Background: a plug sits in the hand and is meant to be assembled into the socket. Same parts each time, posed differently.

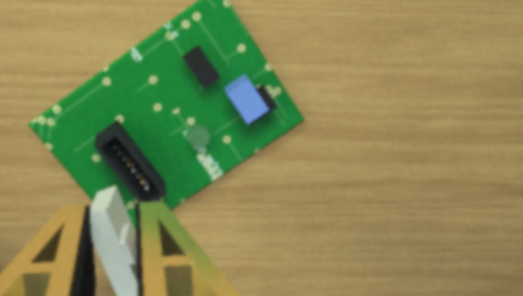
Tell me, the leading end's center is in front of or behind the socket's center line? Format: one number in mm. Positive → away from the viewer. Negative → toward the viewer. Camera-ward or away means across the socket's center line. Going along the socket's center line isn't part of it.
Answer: 4.5

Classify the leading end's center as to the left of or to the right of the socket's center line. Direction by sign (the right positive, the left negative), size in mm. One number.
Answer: -2.0

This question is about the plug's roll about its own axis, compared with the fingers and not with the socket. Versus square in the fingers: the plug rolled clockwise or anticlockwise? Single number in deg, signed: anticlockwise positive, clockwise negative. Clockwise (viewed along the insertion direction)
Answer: 19

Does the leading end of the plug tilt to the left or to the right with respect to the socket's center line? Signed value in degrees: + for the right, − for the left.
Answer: 5

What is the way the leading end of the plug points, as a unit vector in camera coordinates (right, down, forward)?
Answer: [0.01, -0.32, 0.95]

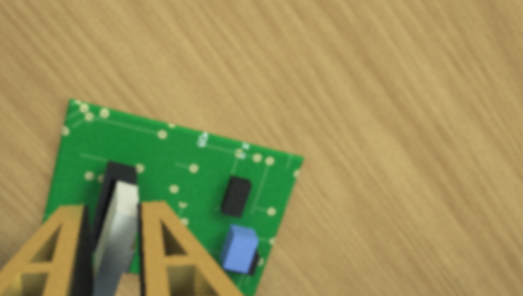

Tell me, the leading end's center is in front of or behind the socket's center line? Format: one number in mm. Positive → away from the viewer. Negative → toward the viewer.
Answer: -3.6

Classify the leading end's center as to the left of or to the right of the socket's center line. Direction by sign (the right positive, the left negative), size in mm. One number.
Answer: 1.0

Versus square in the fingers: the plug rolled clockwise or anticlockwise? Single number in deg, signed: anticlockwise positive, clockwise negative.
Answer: -19

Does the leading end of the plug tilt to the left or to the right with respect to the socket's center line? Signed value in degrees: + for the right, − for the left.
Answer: 0

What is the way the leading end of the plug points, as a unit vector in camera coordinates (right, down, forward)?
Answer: [-0.09, -0.39, 0.92]

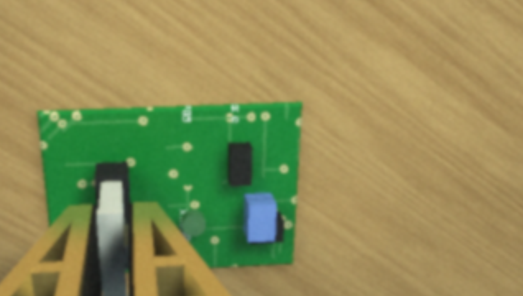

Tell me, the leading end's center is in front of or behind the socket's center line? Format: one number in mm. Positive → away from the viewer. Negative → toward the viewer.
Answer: -0.2

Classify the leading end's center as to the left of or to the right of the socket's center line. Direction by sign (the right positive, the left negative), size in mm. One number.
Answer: 0.0

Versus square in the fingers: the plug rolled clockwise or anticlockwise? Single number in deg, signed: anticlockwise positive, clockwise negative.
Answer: 0

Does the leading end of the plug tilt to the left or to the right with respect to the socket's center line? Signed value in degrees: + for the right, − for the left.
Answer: 0

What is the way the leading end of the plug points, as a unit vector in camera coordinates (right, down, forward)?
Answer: [-0.09, -0.40, 0.91]
